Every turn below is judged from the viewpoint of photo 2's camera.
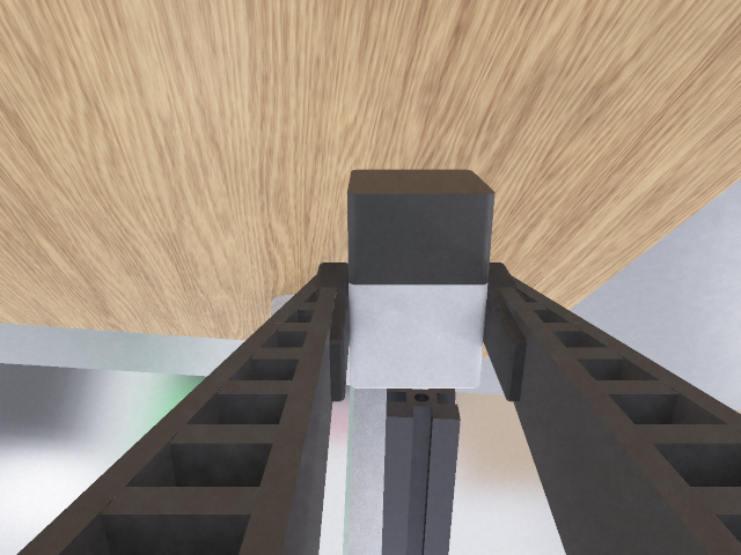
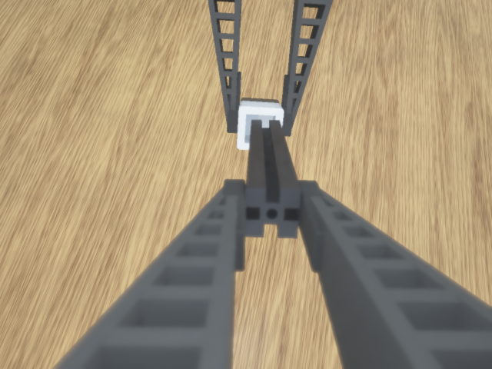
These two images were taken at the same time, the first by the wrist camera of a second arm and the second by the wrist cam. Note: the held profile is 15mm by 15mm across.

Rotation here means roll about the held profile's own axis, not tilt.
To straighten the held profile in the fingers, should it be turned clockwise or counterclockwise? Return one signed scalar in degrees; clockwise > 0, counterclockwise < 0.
0
